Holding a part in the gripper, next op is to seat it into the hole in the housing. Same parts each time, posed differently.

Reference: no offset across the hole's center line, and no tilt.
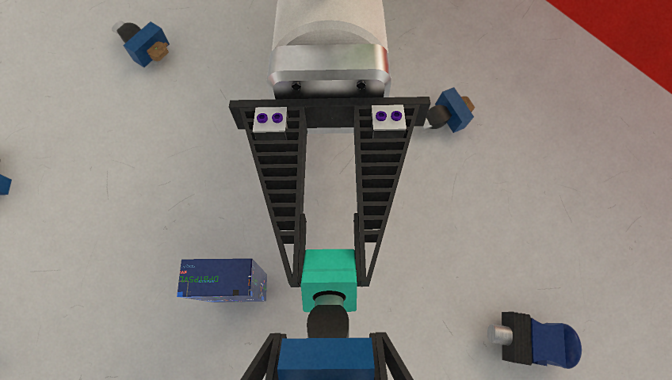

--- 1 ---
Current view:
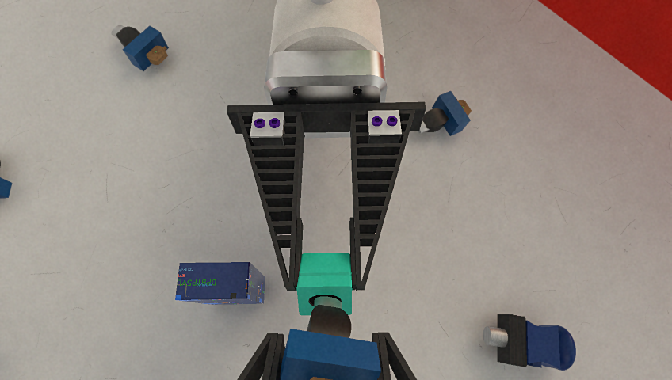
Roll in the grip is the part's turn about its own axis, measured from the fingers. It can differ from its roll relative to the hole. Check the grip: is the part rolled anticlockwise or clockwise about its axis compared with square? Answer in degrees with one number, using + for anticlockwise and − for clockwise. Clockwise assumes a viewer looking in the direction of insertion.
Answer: -14
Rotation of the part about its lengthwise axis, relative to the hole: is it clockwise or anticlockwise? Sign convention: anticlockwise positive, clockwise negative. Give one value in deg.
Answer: -14
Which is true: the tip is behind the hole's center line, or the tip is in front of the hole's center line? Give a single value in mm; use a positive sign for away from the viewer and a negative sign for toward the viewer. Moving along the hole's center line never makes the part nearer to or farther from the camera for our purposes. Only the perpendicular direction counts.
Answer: -2
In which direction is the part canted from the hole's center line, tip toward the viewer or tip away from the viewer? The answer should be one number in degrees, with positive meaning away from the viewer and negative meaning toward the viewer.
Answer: 4
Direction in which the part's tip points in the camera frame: [-0.02, -0.40, 0.92]

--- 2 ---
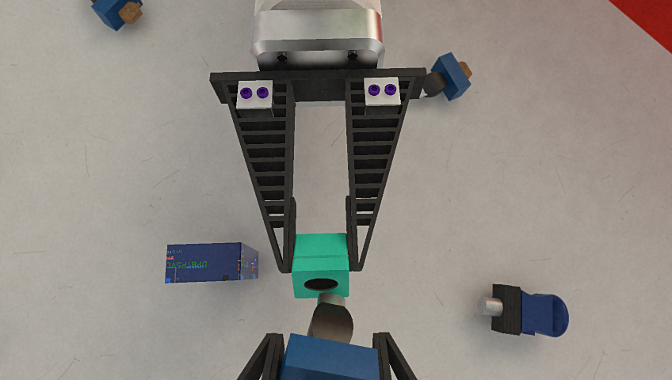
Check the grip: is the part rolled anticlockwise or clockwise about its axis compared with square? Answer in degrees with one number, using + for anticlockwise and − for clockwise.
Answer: -15
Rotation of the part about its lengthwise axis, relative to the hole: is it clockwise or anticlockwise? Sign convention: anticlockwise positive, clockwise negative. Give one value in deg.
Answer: -15
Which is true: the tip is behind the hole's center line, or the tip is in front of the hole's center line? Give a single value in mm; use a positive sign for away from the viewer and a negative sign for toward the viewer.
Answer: 6
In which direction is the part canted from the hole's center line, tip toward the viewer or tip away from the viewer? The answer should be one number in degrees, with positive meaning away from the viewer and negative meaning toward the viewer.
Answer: 3
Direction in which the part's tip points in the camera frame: [0.04, -0.52, 0.85]

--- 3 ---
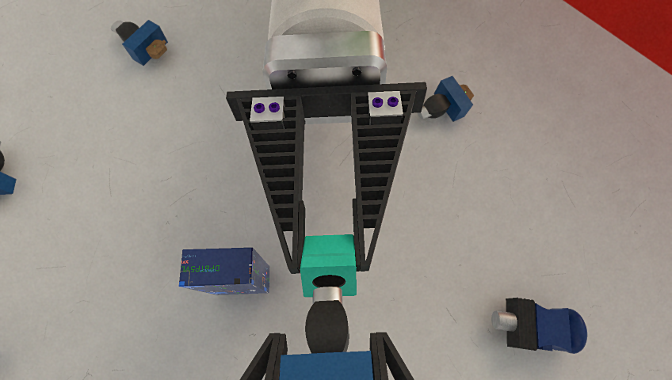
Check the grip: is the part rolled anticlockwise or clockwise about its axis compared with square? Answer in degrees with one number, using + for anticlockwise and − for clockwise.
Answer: 3
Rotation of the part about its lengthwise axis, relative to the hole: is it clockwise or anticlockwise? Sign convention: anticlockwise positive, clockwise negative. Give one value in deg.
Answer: 2
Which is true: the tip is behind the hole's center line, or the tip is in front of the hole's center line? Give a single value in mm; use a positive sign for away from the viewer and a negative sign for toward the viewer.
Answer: -1
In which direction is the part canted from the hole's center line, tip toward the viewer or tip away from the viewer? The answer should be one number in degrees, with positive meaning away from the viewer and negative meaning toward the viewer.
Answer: -21
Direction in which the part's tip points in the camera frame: [-0.02, -0.75, 0.66]

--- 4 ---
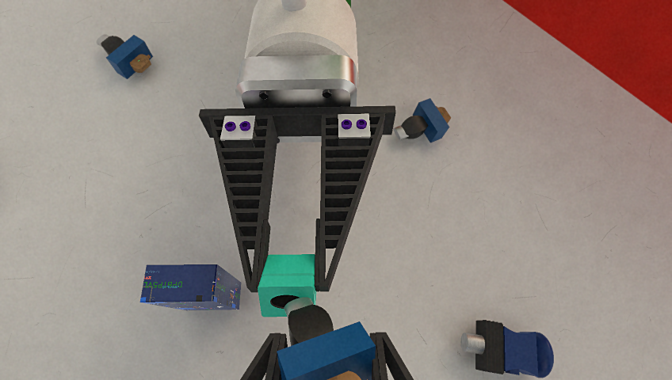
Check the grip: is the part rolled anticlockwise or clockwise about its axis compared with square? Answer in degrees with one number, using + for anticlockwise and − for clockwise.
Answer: 0
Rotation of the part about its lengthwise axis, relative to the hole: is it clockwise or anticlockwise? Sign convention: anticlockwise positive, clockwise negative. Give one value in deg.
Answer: 0
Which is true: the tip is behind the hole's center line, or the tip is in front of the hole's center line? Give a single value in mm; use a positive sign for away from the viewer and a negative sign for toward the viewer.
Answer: -2
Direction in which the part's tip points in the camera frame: [-0.40, -0.40, 0.82]

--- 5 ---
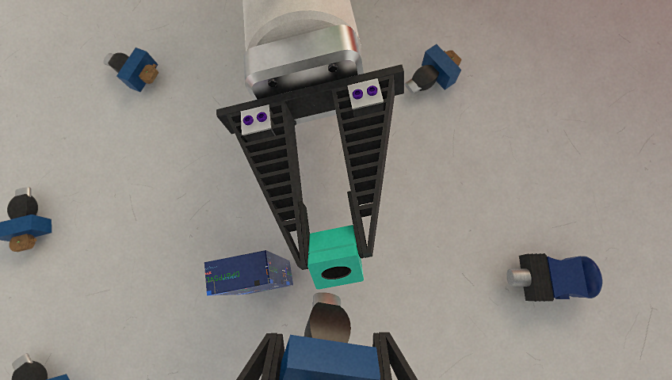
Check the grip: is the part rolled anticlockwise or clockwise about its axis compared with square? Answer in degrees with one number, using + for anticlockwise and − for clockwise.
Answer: -16
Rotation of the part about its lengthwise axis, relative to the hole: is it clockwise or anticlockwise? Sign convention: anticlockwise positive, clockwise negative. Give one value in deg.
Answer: -29
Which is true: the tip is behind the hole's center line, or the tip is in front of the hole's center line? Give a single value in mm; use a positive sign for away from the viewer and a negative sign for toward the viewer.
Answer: -2
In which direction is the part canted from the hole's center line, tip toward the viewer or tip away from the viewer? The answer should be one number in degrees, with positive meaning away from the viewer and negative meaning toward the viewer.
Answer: 0
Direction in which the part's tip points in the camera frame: [-0.03, -0.52, 0.85]

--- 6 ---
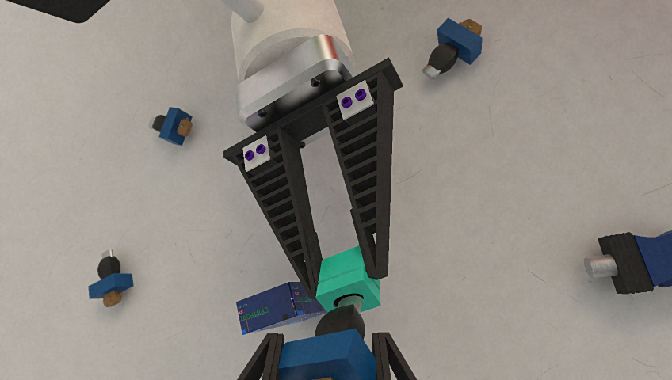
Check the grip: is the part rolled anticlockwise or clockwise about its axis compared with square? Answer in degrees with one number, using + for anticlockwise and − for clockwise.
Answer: 30
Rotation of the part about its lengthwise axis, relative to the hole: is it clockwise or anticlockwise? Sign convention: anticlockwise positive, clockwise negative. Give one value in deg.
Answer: 2
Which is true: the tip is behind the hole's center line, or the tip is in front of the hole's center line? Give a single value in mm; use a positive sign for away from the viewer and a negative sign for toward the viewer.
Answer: -1
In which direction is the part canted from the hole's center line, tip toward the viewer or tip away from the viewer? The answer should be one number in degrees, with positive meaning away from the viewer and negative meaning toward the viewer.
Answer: 5
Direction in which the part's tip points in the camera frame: [0.29, -0.43, 0.85]
